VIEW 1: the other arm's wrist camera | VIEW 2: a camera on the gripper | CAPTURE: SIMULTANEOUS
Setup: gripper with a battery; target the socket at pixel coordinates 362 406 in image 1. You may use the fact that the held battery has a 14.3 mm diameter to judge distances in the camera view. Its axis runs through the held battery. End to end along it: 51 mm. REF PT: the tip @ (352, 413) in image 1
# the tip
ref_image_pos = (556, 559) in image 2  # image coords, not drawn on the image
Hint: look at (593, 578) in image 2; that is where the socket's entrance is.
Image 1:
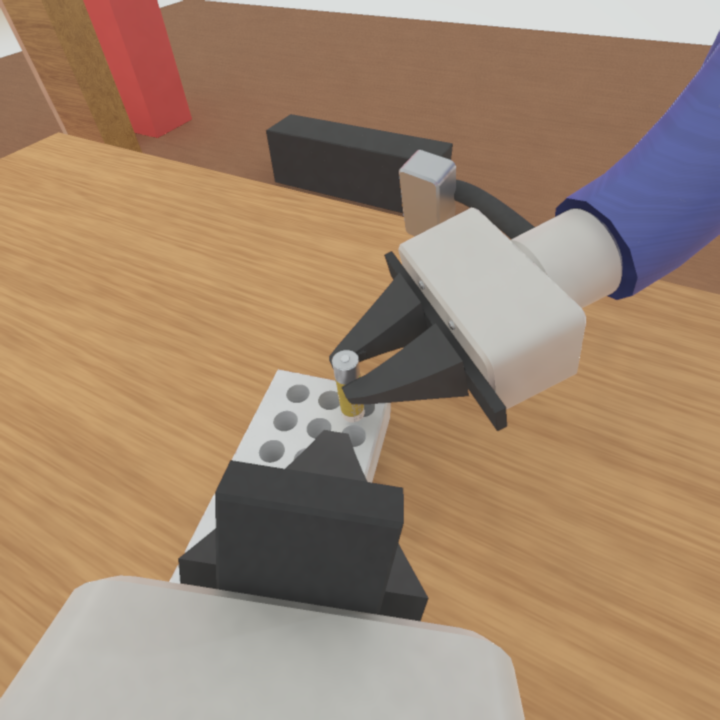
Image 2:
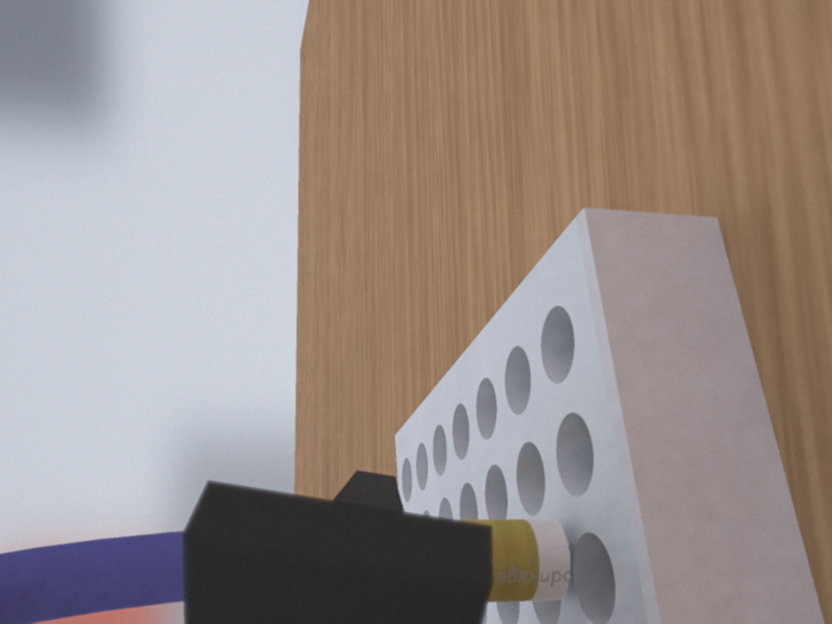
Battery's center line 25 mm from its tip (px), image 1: (349, 388)
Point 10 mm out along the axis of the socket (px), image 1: (362, 397)
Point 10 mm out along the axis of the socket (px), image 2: (540, 581)
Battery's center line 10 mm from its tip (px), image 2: (505, 559)
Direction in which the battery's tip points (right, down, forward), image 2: [0.97, 0.06, 0.23]
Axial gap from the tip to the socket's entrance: 3 mm
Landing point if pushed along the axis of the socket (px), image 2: (570, 558)
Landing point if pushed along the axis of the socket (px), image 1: (353, 415)
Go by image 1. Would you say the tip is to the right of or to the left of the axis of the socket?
Left
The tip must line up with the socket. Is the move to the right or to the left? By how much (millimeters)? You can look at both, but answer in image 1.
Right, 6 mm
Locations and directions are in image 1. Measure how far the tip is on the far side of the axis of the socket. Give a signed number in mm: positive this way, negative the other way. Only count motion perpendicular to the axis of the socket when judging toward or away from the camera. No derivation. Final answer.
-6
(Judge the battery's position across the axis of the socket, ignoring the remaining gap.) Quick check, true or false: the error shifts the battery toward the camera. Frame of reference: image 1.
True
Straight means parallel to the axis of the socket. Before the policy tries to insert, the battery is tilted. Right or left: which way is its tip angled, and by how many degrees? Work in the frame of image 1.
Right, 2 degrees
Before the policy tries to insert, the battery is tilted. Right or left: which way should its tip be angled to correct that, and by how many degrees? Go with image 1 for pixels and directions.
Left, 2 degrees
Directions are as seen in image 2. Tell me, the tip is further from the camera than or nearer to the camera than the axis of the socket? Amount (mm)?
Further, 8 mm
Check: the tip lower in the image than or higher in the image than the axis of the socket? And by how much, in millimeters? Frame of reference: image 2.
Higher, 4 mm
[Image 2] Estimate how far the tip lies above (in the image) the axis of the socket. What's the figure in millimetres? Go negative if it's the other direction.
4
